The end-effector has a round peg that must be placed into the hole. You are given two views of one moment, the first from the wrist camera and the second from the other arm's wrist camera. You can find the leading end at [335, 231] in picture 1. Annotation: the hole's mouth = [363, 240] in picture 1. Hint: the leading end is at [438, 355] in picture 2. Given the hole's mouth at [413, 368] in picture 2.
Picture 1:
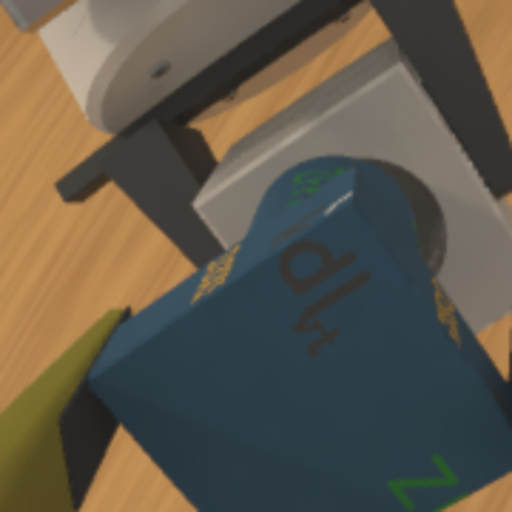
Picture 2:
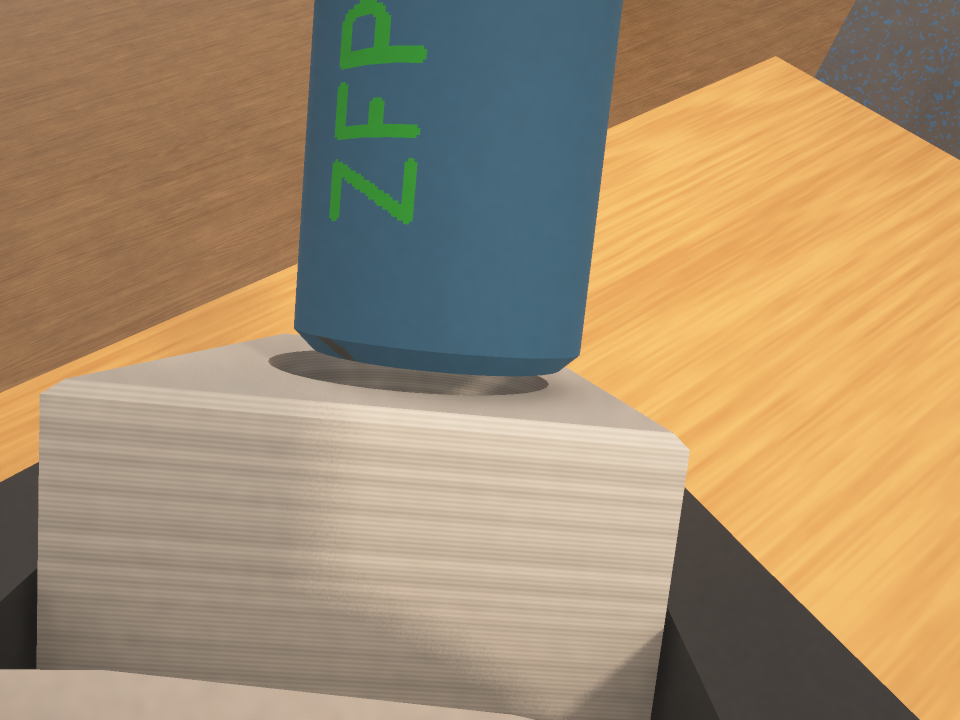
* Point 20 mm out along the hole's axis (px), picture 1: [361, 274]
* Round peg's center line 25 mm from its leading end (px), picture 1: [329, 275]
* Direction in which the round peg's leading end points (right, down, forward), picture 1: [0.00, -0.43, 0.90]
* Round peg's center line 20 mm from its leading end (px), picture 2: [455, 176]
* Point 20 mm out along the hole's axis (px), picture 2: [427, 204]
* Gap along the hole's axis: 2.4 mm
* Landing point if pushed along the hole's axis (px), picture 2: [436, 376]
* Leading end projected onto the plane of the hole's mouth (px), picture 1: [335, 228]
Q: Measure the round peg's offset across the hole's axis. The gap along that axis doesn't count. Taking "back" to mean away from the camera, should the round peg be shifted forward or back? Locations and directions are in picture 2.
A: back
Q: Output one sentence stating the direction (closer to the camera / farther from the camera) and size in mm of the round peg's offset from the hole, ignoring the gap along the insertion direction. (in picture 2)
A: The round peg is 5.2 mm closer to the camera.
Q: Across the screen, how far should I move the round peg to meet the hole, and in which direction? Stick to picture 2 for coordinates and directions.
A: 2.8 mm to the left
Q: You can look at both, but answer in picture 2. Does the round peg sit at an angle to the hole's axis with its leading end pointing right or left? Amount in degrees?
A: 0°
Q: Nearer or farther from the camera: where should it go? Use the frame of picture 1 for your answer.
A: farther
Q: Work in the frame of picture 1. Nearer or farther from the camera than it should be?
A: nearer
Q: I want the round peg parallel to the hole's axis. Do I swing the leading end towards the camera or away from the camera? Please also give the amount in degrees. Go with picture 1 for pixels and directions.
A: 0°
